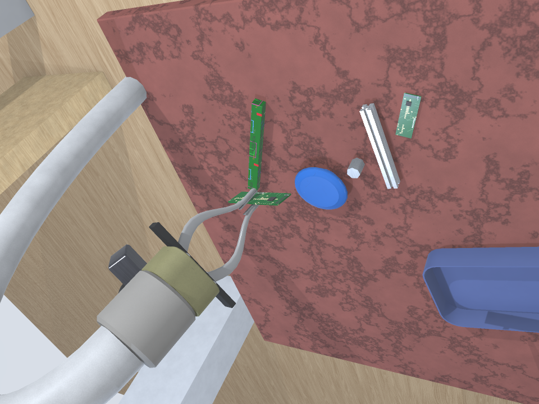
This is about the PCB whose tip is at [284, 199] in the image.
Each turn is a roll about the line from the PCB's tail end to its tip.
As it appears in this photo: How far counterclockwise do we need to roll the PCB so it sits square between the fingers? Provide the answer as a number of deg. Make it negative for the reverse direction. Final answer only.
+14
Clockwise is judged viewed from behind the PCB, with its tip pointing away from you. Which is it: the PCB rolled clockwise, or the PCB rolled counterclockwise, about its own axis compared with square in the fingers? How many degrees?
Counterclockwise, 14°
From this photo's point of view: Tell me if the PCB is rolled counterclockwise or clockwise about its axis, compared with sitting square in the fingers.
Clockwise
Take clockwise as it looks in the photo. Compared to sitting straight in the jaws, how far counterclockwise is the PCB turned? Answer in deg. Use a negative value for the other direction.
-14
